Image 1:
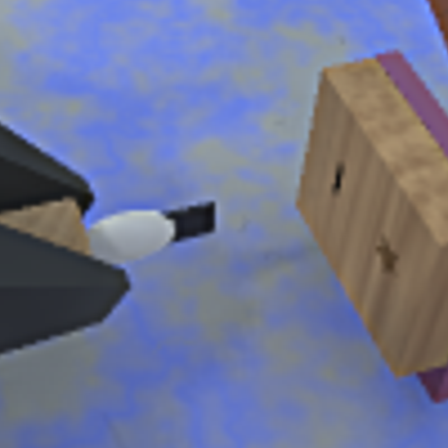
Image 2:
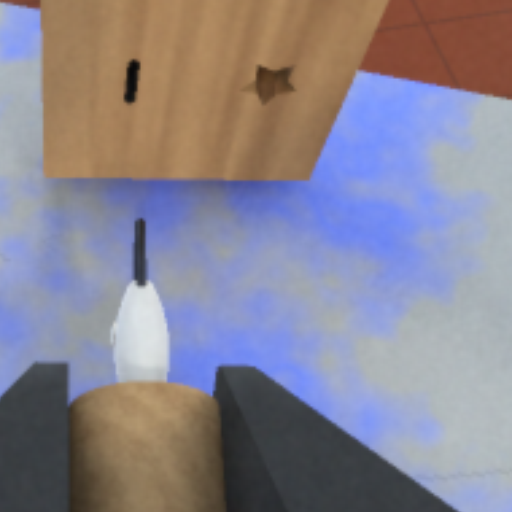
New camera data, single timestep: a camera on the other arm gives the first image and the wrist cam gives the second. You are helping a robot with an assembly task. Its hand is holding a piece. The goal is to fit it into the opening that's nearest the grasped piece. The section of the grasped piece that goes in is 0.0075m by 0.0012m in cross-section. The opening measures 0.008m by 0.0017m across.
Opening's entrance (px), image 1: [338, 179]
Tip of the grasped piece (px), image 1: [213, 217]
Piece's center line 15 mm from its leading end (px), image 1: [132, 236]
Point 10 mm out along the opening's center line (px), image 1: [287, 191]
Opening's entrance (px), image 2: [131, 82]
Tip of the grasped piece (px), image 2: [139, 235]
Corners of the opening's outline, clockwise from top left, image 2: [128, 59], [140, 60], [135, 103], [123, 103]
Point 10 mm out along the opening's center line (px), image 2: [133, 139]
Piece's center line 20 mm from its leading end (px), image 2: [142, 378]
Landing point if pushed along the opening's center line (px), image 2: [135, 91]
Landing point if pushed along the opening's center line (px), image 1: [338, 187]
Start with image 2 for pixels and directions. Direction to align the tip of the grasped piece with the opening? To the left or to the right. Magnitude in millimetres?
Left, 0.5 mm
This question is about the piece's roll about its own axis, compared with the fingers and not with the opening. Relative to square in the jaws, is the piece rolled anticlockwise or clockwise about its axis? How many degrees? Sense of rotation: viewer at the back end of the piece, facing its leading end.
Anticlockwise, 3°
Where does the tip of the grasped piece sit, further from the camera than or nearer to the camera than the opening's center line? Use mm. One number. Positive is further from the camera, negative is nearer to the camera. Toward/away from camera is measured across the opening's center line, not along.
1.7
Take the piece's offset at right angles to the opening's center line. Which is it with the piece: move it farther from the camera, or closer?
Move it closer to the camera, 1.7 mm.
